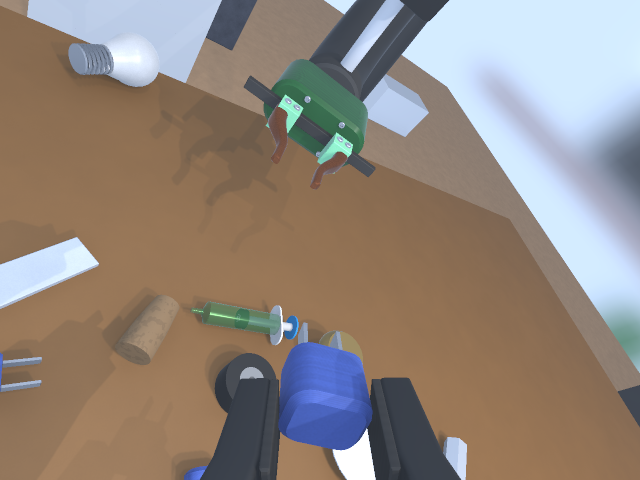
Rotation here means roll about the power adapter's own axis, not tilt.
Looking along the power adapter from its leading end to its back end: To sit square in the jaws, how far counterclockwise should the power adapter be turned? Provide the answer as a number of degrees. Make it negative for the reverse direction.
-19
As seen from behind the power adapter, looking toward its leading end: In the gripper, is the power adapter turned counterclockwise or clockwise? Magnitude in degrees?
clockwise, 19°
